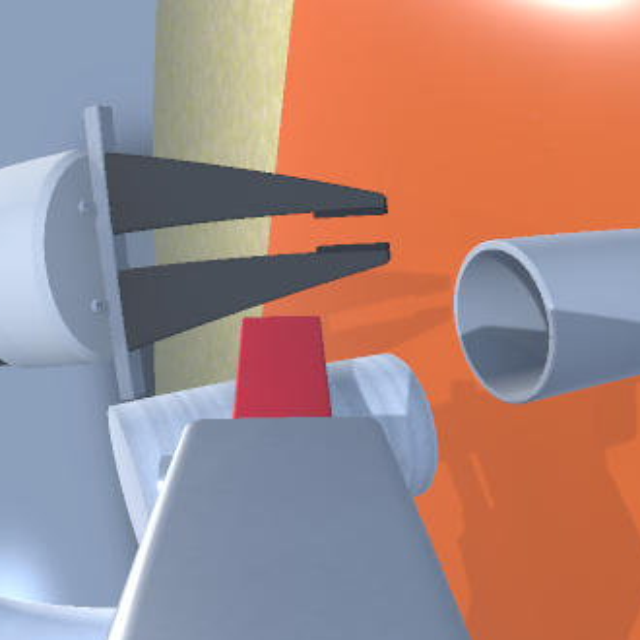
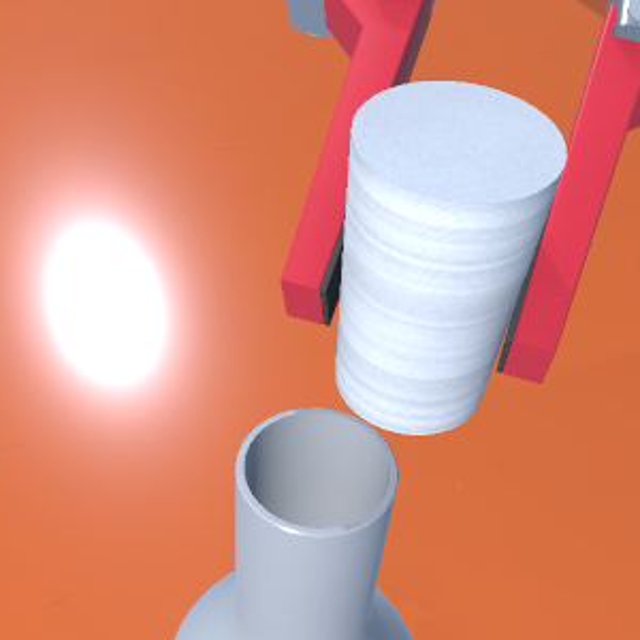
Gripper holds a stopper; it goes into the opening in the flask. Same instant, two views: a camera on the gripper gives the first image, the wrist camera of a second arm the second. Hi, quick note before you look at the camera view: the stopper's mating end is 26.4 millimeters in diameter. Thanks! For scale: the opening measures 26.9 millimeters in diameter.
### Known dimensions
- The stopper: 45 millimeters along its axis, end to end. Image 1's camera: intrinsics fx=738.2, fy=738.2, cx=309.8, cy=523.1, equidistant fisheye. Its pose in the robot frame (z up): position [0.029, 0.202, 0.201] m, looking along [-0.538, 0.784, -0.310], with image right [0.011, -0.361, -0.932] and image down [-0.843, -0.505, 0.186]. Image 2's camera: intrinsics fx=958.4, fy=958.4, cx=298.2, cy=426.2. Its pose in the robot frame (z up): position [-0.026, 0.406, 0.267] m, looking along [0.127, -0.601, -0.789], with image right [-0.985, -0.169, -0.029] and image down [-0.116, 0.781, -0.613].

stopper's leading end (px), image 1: (397, 425)
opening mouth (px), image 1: (499, 323)
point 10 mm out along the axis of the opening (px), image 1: (454, 331)
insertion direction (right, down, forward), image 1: [0.91, -0.27, 0.31]
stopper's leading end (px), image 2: (409, 378)
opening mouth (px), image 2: (317, 467)
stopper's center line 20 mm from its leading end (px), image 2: (428, 286)
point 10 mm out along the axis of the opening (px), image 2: (321, 432)
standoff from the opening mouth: 23.3 mm
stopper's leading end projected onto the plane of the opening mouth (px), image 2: (391, 464)
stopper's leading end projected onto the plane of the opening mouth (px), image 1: (507, 397)
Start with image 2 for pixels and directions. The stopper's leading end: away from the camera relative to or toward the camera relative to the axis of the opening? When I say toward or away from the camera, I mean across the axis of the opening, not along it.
away
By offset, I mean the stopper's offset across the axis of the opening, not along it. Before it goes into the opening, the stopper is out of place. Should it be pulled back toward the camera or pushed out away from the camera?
Pulled back
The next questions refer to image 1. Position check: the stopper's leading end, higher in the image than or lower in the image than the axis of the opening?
lower
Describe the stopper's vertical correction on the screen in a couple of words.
Move it up
